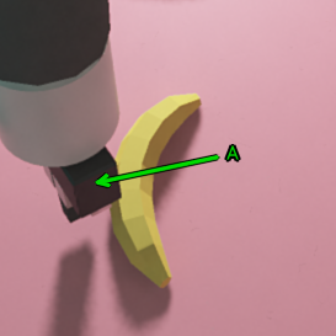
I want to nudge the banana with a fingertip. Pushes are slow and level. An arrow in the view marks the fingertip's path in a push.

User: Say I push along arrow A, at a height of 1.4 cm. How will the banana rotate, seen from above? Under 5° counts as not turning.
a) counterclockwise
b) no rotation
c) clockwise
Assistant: a
